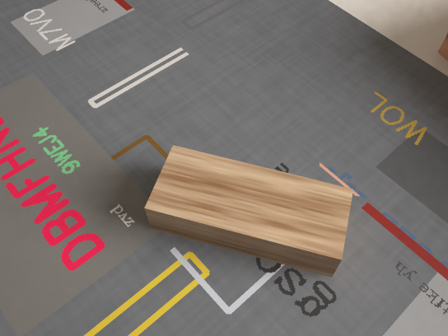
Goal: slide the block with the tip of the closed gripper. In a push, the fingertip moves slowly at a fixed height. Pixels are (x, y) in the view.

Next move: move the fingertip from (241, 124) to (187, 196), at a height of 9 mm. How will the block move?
It slides, and turns counterclockwise by about 25° (seen from above).
